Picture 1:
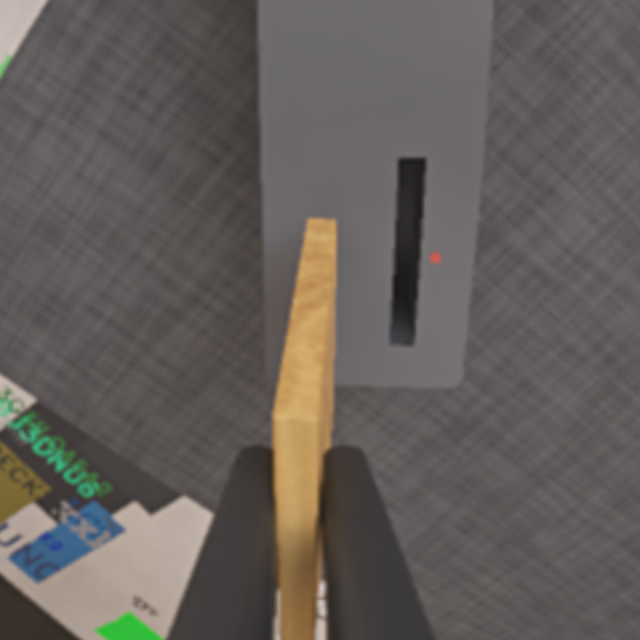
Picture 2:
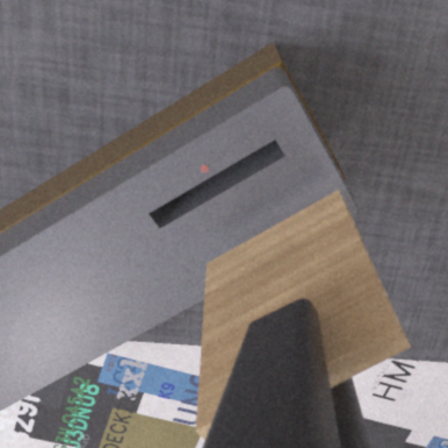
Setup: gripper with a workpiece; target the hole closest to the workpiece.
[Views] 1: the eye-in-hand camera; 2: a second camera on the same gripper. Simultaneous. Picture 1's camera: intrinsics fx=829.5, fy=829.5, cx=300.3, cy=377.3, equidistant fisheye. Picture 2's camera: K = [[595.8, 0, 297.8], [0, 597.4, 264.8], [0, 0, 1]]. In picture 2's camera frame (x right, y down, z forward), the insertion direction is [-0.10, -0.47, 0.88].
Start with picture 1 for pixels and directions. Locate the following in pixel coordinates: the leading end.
[321, 318]
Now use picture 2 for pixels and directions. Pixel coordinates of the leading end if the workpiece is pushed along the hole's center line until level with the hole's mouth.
[273, 216]
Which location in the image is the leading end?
[275, 234]
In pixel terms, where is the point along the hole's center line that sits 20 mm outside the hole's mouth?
[214, 215]
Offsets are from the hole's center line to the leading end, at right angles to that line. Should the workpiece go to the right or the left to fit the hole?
It should go to the left.
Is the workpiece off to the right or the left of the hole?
It's off to the right.
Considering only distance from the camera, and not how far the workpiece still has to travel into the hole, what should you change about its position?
Move it closer to the camera
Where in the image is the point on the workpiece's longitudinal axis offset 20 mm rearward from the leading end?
[282, 271]
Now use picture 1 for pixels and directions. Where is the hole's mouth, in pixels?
[407, 256]
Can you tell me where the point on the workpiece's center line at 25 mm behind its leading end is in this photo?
[313, 391]
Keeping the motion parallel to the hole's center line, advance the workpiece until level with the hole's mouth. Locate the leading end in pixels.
[324, 292]
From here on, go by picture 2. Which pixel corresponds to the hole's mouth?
[216, 185]
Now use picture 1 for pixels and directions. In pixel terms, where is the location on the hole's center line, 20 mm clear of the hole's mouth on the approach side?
[412, 302]
